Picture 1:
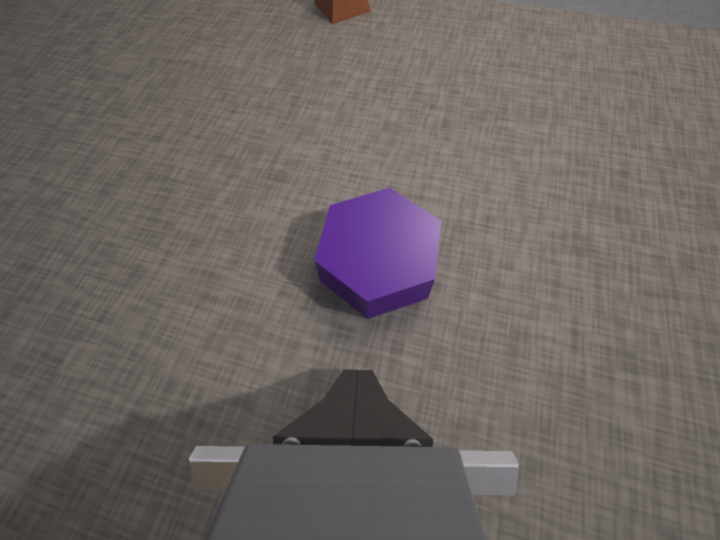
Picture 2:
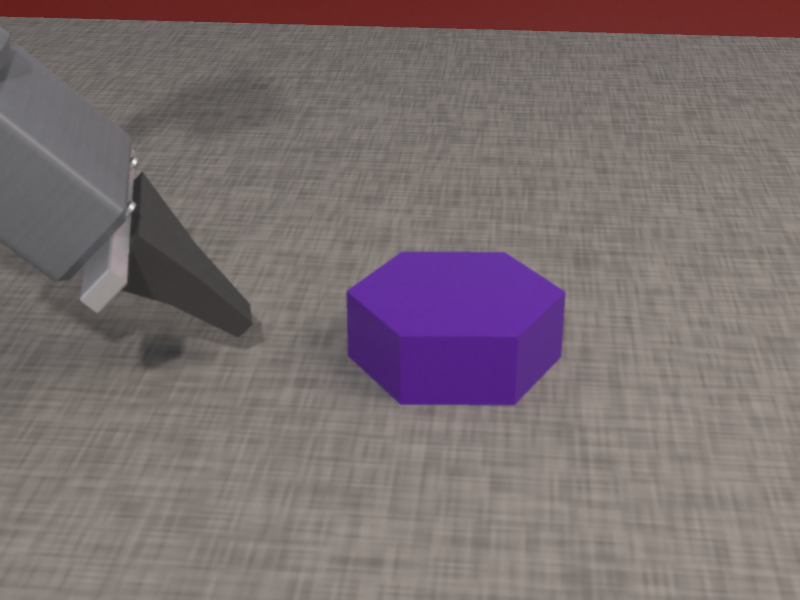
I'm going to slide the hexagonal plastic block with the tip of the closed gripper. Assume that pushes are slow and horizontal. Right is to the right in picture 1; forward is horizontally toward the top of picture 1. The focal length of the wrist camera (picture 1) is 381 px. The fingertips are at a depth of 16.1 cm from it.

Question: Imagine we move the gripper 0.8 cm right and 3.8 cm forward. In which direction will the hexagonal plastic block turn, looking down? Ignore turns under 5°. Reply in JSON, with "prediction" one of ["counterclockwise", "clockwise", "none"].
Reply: {"prediction": "none"}
